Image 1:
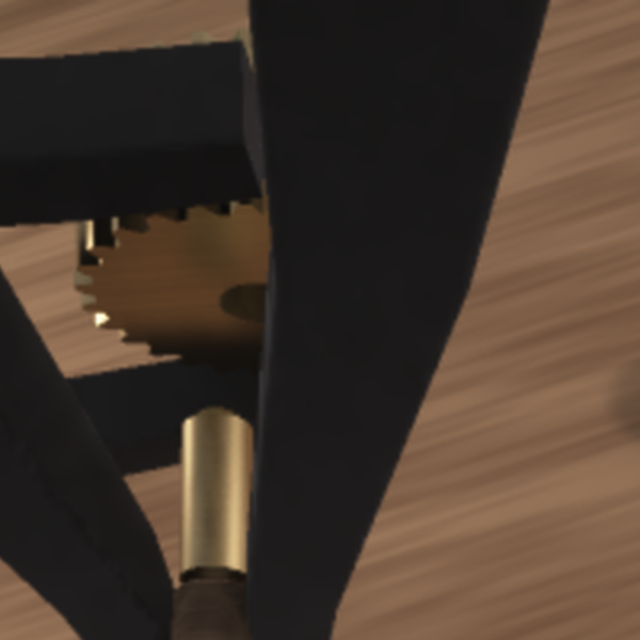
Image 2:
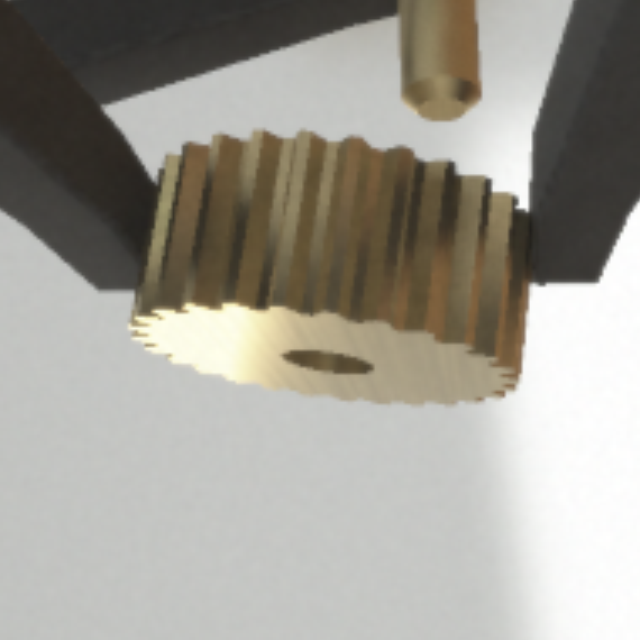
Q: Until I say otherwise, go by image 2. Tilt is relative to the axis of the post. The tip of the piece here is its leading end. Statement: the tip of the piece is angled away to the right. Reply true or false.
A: true
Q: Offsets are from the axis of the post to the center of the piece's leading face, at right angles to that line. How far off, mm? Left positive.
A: 13 mm
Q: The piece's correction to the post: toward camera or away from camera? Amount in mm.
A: Toward camera, 11 mm.
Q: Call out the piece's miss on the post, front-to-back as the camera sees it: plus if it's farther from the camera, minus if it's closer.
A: +11 mm
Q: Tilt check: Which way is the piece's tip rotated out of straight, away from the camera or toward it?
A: The tip is rotated 2.9° toward the camera.
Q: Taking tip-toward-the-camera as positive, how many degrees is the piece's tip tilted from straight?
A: 2.9 degrees
